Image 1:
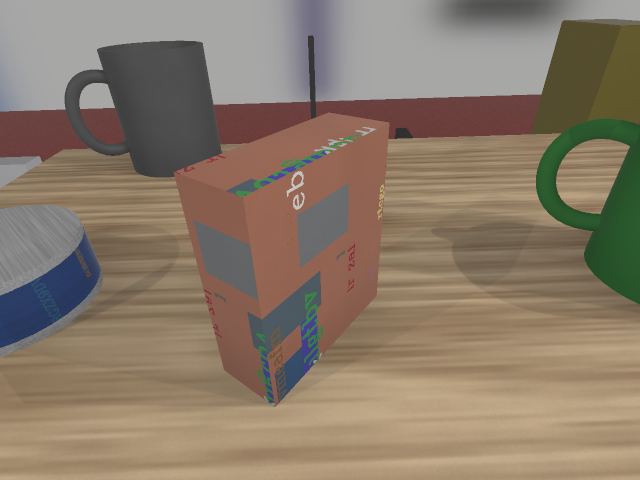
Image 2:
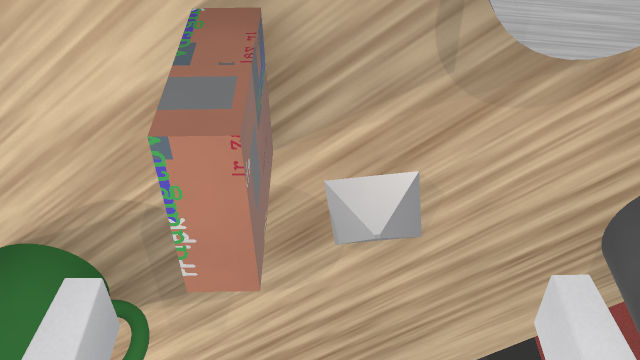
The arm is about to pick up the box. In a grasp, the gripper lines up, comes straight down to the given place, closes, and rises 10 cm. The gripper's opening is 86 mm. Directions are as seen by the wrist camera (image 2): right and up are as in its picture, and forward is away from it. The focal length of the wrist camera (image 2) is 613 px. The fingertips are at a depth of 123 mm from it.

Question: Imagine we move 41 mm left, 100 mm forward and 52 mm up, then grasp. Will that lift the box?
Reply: Yes

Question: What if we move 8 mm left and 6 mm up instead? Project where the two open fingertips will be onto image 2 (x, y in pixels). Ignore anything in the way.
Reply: (72, 271) and (502, 268)

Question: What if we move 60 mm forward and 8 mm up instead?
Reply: (179, 235) and (469, 233)
